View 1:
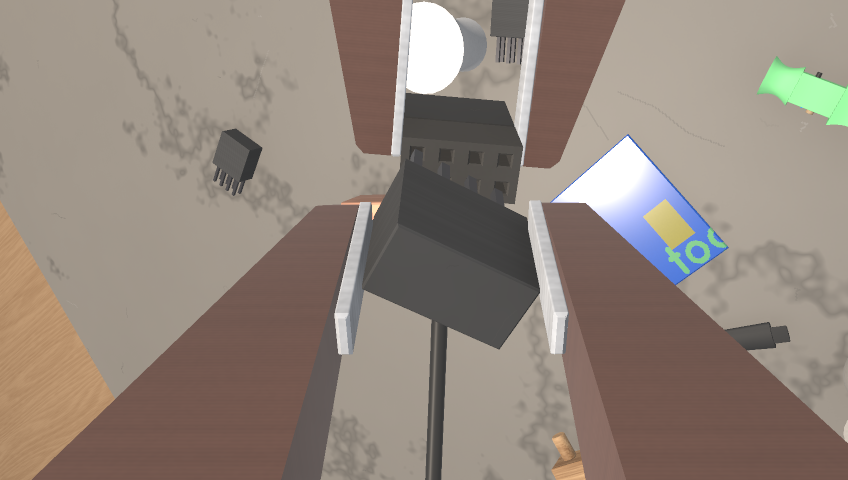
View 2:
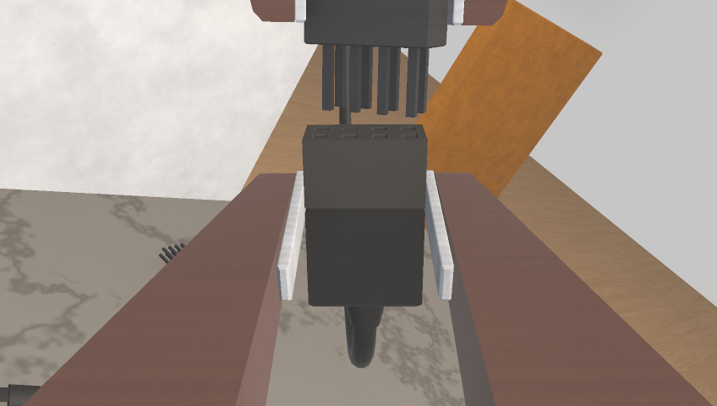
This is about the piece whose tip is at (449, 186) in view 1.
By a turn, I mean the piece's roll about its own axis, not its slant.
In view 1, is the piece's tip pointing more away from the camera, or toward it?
away
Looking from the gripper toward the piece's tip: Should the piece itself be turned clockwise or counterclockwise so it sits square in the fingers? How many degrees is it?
28.8 degrees counterclockwise
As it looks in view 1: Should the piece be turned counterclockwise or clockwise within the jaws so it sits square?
counterclockwise
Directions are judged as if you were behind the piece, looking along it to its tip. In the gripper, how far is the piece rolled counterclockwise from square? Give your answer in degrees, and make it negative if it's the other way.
-28.8
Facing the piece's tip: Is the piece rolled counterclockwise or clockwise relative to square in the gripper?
counterclockwise
